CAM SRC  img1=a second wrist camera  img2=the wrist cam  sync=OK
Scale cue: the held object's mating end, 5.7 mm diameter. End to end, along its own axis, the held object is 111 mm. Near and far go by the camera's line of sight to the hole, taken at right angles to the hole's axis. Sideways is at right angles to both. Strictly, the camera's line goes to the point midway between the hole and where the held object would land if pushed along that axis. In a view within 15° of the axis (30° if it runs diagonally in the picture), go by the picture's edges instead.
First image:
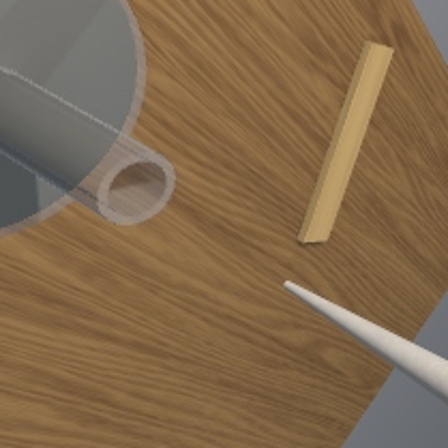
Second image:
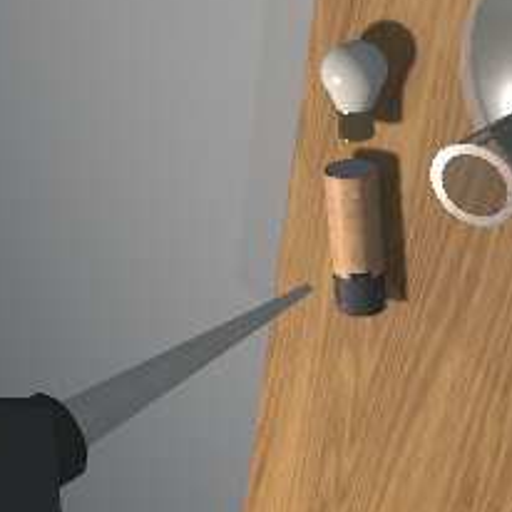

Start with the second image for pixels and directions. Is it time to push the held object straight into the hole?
Yes. It's lined up and straight, so slide it straight in.
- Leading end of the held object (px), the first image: (286, 284)
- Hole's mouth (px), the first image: (138, 189)
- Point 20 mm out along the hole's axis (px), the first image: (228, 243)
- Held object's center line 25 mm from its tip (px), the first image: (424, 367)
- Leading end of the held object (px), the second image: (309, 287)
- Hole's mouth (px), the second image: (473, 185)
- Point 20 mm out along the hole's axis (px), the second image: (373, 242)
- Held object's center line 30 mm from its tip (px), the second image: (119, 398)
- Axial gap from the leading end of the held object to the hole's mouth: 32.6 mm
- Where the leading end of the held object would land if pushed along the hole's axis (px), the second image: (478, 189)
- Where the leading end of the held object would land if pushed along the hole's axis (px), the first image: (133, 192)
